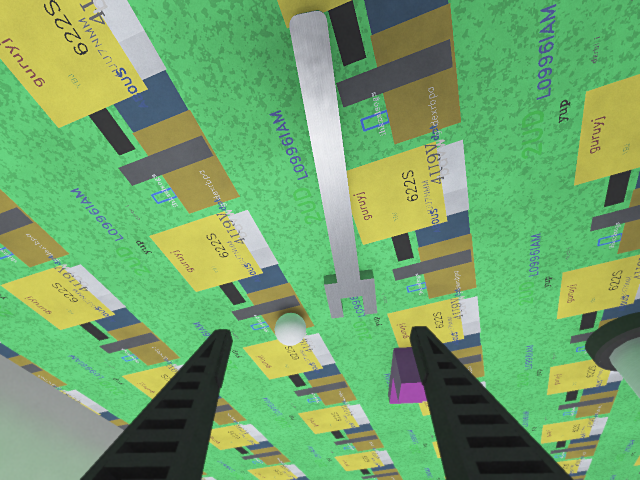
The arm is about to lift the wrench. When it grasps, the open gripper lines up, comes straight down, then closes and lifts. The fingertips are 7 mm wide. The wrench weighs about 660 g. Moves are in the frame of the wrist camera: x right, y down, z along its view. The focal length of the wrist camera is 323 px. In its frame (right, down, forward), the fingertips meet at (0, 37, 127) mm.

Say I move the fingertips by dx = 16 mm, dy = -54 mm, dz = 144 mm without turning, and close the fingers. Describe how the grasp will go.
It's held firmly, and lifts cleanly.

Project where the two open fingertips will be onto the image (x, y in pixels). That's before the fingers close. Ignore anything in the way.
(297, 219) and (380, 218)
